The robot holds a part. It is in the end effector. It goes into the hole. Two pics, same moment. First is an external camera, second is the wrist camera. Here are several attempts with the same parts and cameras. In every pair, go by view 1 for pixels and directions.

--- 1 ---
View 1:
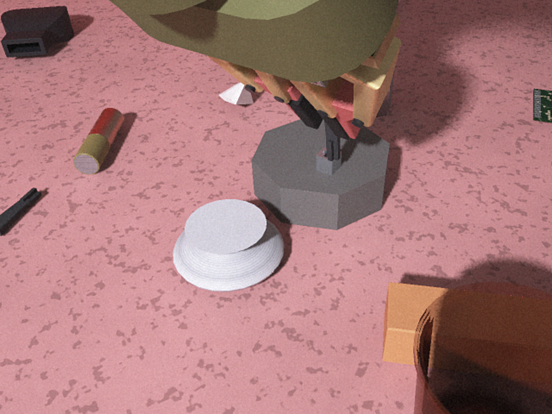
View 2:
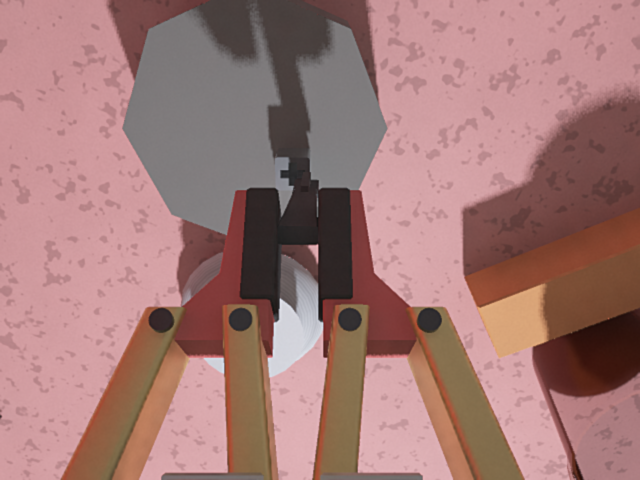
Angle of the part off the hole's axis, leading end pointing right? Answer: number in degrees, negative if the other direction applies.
+2

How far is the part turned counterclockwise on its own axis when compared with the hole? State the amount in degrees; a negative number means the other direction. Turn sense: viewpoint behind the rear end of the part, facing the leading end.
0

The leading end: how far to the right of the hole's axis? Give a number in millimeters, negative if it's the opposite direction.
+2.1
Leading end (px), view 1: (333, 157)

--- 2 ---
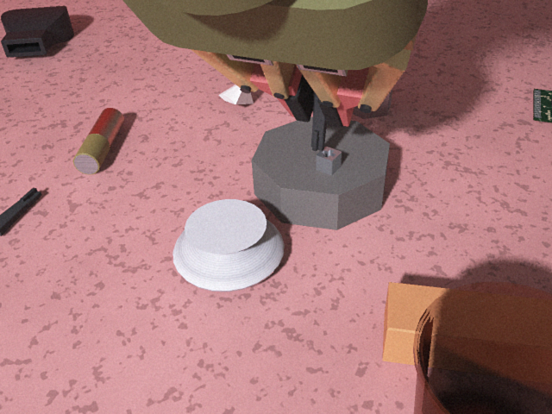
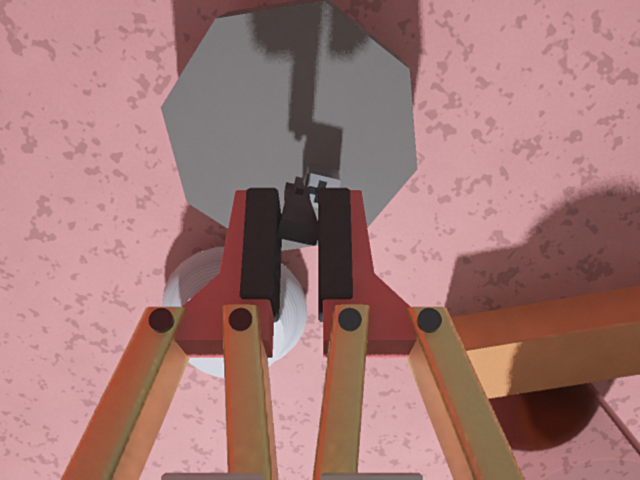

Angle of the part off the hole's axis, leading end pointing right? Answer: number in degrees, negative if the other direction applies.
-4

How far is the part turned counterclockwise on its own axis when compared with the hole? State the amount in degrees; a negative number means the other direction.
-1

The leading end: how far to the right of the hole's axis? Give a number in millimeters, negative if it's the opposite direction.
-5.4
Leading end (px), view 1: (317, 148)

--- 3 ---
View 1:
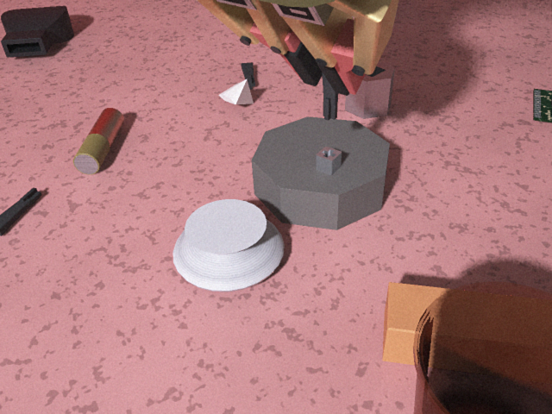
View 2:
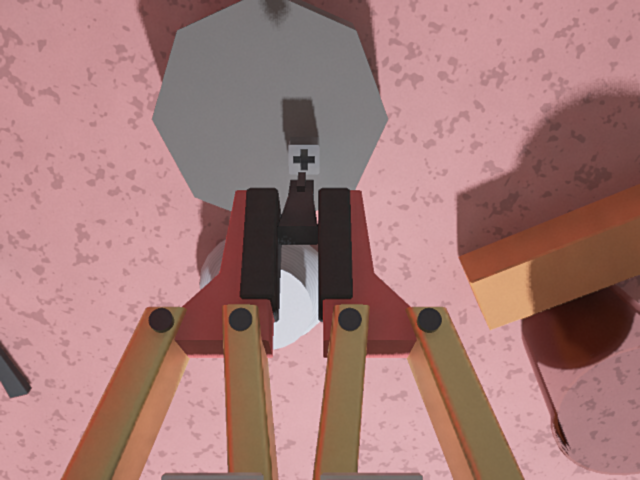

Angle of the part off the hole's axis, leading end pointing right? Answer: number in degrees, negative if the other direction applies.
0

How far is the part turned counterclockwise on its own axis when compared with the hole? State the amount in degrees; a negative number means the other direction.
0

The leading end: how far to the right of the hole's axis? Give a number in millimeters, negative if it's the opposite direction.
0.0
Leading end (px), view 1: (330, 117)

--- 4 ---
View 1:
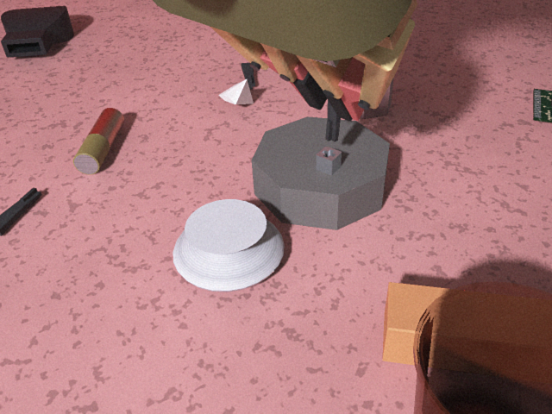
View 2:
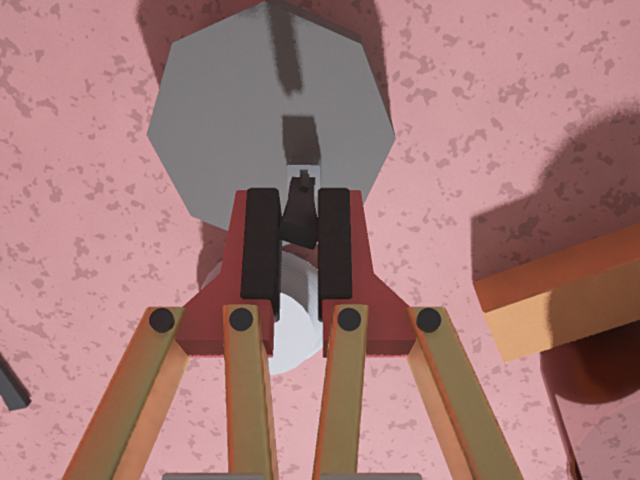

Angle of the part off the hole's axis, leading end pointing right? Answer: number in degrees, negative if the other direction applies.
-3

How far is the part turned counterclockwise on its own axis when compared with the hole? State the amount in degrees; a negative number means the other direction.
-20

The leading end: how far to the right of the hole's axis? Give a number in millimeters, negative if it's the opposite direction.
+1.2
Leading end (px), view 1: (331, 138)
